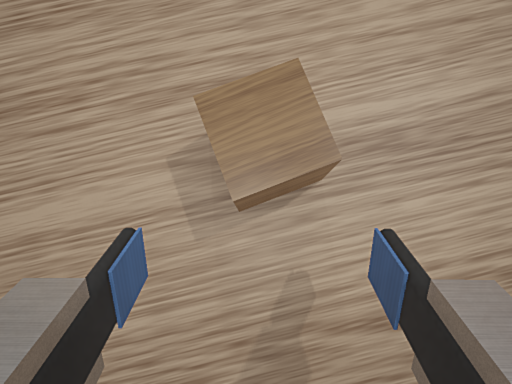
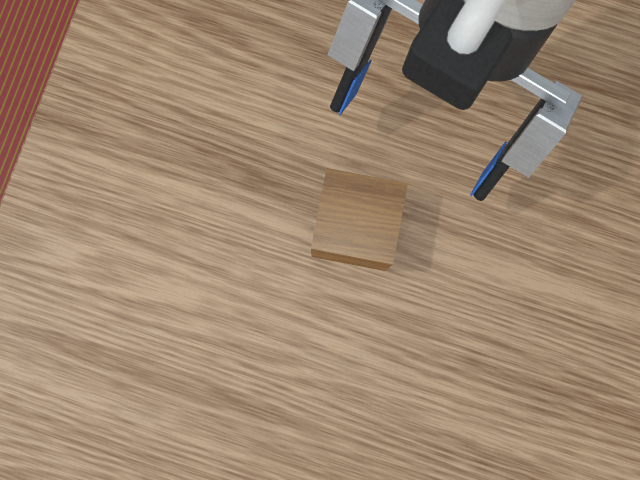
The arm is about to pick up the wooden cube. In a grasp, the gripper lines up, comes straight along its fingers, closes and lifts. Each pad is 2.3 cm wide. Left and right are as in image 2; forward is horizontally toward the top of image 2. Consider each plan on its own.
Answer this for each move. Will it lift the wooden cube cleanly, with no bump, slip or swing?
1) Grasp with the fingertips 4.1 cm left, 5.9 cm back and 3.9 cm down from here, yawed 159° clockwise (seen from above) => Yes.
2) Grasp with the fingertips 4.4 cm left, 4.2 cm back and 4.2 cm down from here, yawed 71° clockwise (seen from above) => Yes.
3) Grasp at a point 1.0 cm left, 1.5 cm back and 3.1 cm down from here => No.
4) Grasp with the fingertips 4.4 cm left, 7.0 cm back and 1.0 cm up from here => No.
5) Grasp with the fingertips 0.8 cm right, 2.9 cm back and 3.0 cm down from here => No.
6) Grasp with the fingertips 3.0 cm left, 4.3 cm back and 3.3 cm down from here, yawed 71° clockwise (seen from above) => Yes.
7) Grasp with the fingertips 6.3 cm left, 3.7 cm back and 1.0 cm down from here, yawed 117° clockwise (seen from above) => No.
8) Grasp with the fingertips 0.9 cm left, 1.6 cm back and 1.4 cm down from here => No.
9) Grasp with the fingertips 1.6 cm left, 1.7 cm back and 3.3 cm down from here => No.
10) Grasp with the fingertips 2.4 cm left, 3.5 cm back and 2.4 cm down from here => Yes.
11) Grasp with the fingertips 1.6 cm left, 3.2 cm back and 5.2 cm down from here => No.
